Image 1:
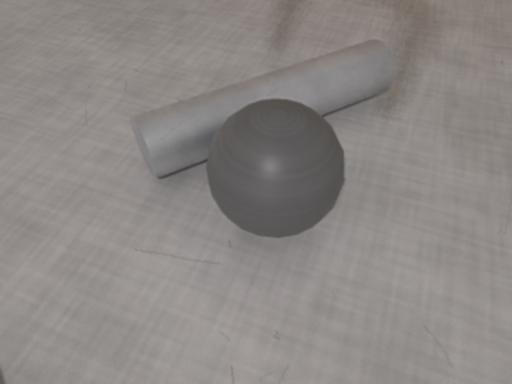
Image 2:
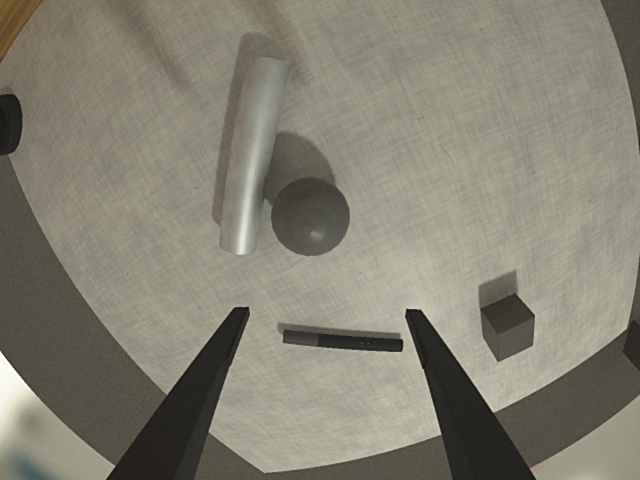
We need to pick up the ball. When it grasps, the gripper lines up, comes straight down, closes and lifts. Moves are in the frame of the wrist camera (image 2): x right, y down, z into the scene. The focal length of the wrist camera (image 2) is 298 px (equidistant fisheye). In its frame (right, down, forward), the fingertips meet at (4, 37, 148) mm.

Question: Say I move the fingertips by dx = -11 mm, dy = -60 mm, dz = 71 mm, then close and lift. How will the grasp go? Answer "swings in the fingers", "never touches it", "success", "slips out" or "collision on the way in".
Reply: slips out
